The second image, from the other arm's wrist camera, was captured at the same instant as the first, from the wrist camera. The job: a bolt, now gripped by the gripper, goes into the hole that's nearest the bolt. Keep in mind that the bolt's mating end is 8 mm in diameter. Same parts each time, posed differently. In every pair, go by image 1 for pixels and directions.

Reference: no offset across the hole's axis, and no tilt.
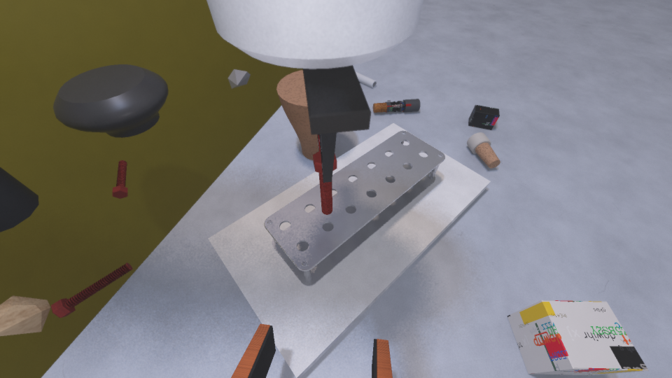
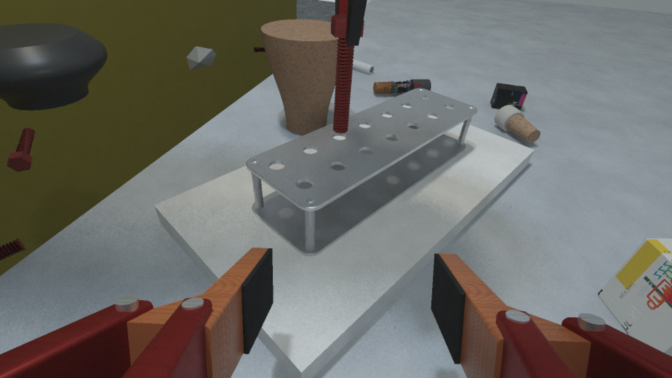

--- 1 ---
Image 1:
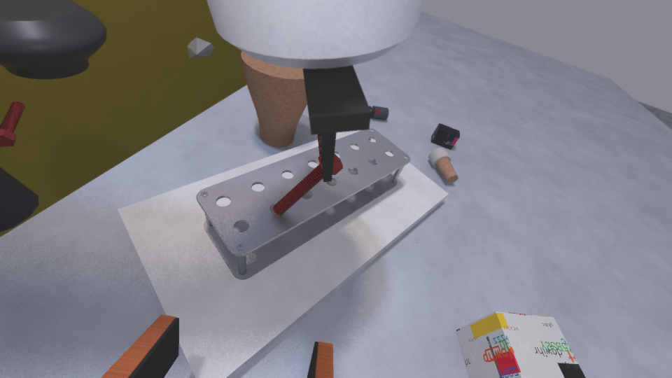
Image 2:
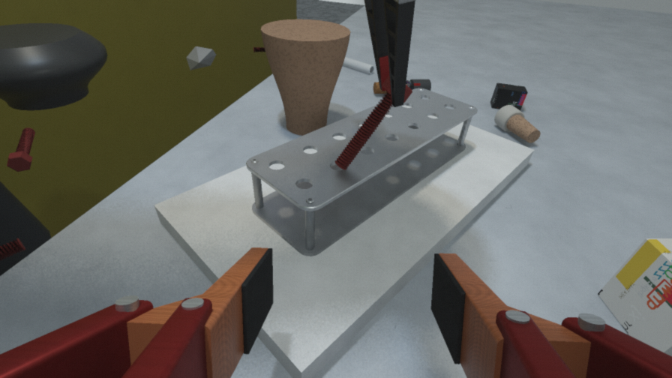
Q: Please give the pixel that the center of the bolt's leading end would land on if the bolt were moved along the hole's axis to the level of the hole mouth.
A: (277, 212)

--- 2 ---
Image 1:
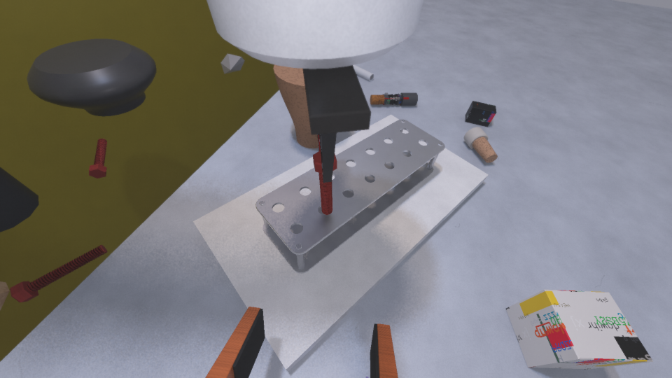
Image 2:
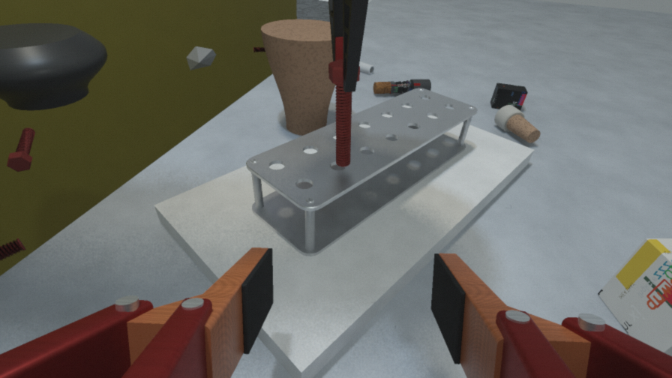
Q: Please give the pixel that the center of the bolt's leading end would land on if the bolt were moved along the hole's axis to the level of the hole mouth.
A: (327, 213)

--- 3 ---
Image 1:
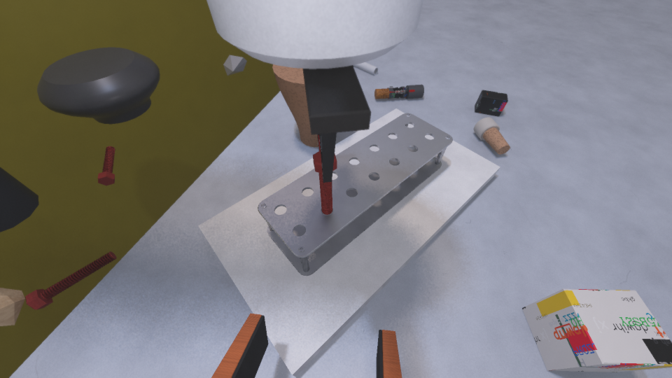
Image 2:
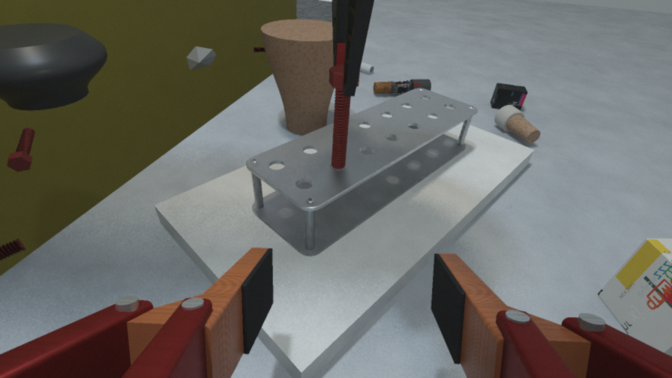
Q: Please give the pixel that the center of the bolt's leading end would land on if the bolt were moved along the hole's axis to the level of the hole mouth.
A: (327, 210)

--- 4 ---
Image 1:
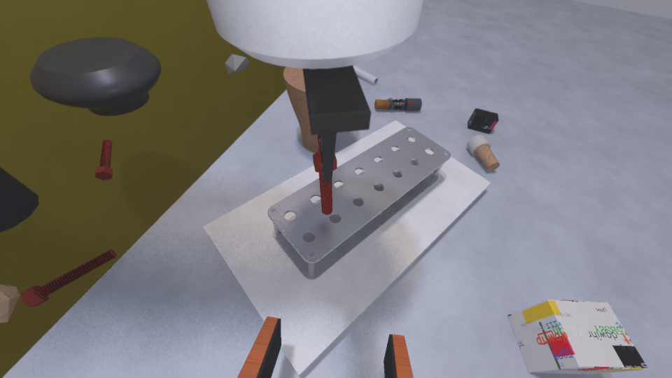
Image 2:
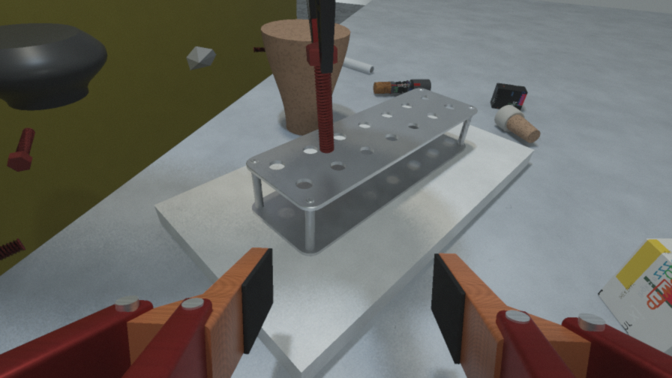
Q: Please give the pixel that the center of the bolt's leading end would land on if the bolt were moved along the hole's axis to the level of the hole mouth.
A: (326, 218)
